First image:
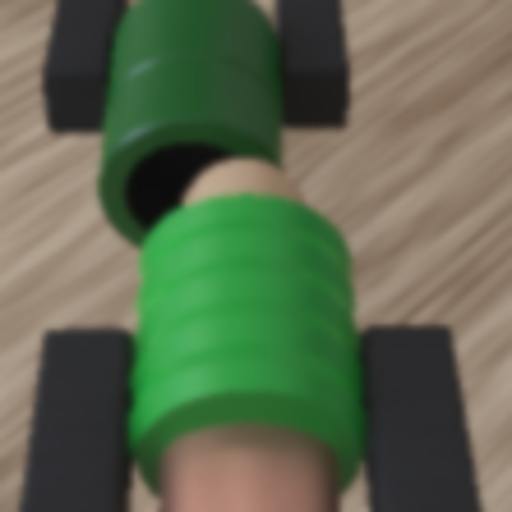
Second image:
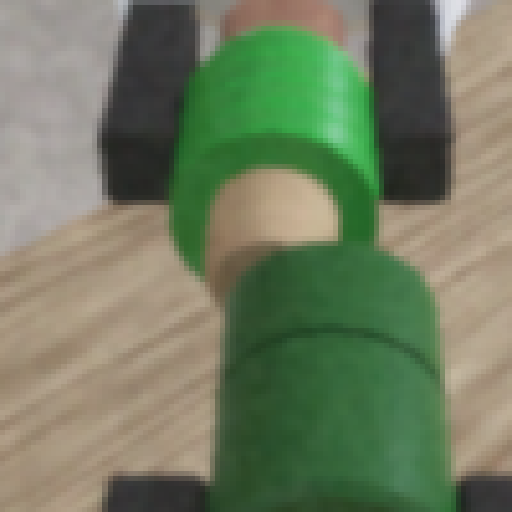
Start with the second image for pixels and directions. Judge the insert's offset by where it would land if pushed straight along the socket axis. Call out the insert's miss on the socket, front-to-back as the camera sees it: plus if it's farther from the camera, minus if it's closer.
-1.4 mm
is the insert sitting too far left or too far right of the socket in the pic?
too far left
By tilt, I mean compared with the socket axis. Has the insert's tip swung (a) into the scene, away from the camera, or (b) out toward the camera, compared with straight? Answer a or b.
b
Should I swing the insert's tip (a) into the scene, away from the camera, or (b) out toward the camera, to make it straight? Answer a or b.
a
